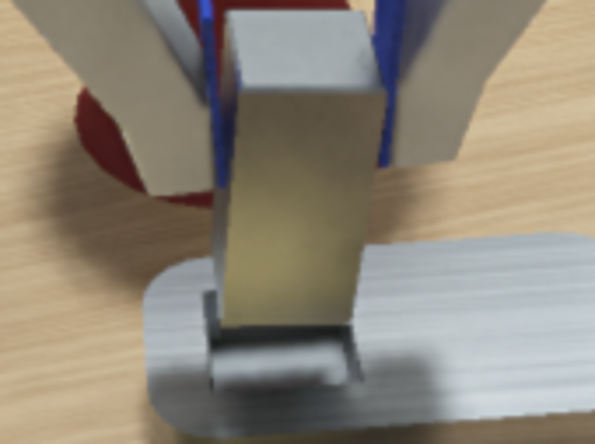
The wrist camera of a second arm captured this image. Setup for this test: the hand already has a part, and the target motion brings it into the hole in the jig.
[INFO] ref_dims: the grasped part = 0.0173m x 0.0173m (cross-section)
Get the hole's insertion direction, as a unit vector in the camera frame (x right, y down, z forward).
[0.04, 0.73, 0.68]

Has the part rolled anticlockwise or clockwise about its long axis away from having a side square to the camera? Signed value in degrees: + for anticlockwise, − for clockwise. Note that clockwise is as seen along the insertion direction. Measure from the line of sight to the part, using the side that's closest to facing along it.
11

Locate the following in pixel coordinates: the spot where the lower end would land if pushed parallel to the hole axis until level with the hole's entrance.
(279, 330)

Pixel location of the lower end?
(278, 284)

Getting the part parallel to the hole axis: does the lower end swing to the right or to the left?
Right

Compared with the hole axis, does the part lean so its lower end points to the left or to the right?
Left

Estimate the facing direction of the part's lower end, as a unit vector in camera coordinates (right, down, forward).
[-0.05, 0.73, 0.68]

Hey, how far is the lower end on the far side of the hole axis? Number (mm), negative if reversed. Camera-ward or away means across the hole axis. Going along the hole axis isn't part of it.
1

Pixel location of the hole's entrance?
(279, 335)

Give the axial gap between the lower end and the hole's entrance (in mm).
9 mm
